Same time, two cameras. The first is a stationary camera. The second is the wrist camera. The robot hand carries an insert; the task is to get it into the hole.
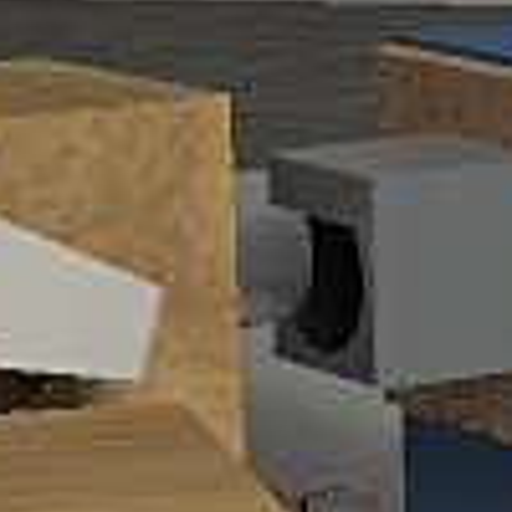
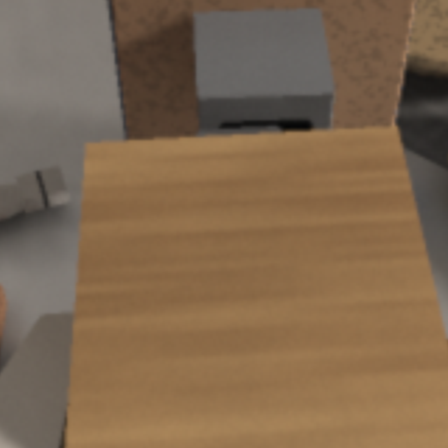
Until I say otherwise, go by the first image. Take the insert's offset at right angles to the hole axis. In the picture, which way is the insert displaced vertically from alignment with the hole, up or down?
Up
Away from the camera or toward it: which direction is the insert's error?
Away from the camera.
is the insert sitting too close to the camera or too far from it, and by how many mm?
too far from the camera, 4.4 mm
